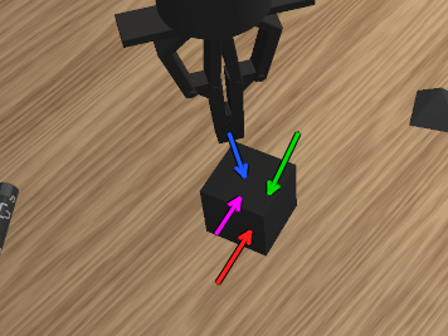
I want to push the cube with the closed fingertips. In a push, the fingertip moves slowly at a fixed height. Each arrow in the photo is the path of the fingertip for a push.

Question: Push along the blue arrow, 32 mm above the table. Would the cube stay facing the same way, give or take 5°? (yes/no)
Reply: yes
